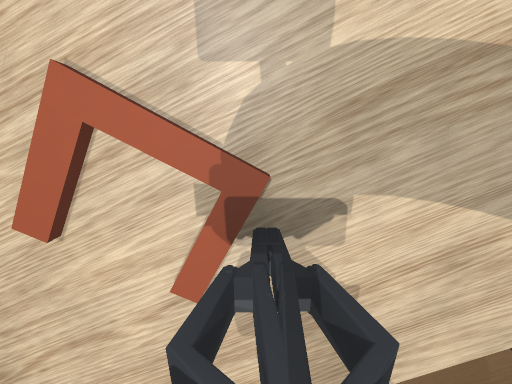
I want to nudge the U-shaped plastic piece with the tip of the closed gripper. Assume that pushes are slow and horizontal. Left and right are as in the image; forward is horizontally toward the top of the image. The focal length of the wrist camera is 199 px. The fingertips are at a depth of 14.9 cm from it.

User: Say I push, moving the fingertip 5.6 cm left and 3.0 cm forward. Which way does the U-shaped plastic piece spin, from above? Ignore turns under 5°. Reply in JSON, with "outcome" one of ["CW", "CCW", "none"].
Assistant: {"outcome": "none"}

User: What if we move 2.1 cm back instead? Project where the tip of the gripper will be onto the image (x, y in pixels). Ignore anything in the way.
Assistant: (265, 266)

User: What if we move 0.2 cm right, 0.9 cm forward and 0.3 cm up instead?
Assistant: (270, 232)
